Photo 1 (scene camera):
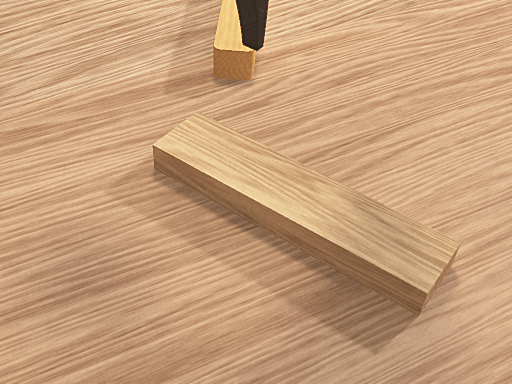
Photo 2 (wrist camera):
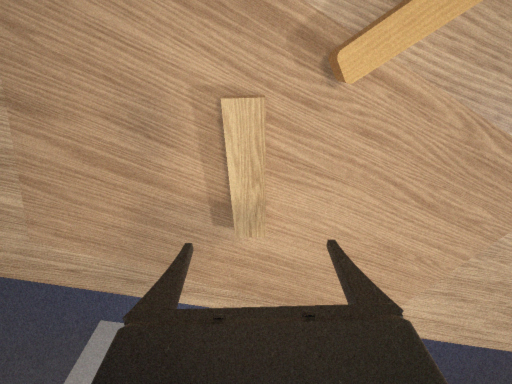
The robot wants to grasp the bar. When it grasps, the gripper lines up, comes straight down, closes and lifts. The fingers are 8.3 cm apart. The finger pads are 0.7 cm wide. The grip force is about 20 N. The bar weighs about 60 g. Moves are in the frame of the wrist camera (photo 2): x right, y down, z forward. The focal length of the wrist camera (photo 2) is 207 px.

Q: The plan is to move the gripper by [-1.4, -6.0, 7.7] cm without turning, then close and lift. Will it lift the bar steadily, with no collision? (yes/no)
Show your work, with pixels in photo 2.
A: Open fingertips: [202, 165] and [286, 163]
Their height above the table: 1.4 cm
Way in: clear.
The fingers overlap it by 0.3 cm from their tips.
Width at the pads: 3.6 cm
Once gripped, the pads press on it head-on.
Weight: about 60 g
Center of mass: [247, 177], 1.8 cm horizontally from the middle of where it's gripped
The pads can hold that.
Answer: yes

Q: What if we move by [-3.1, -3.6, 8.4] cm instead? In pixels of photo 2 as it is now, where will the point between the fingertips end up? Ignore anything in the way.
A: [228, 188]

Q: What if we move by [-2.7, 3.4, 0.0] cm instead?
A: [216, 298]
